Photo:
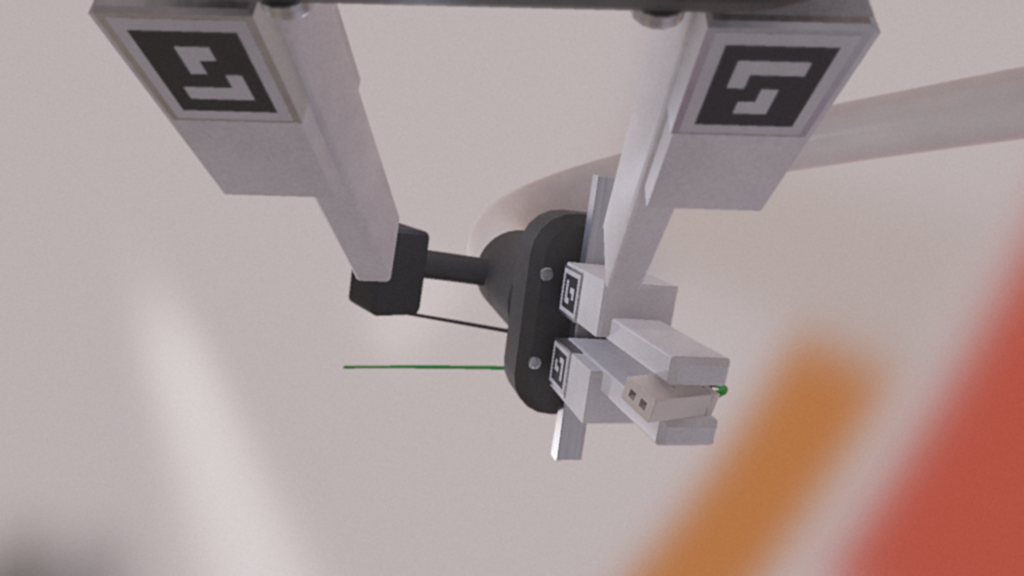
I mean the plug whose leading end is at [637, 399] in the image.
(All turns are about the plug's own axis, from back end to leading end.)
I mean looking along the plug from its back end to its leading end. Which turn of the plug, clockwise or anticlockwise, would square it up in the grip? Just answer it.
clockwise
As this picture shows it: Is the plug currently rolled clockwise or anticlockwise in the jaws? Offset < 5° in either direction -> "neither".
clockwise
